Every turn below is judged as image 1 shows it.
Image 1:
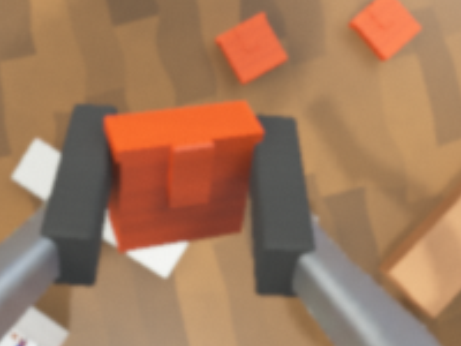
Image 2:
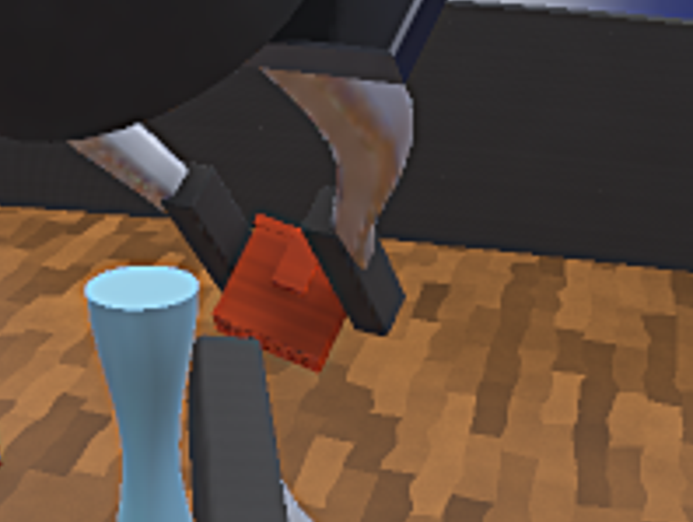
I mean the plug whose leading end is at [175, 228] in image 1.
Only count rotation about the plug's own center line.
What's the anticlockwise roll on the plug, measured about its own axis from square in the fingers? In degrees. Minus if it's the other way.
19

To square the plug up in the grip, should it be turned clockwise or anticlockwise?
clockwise
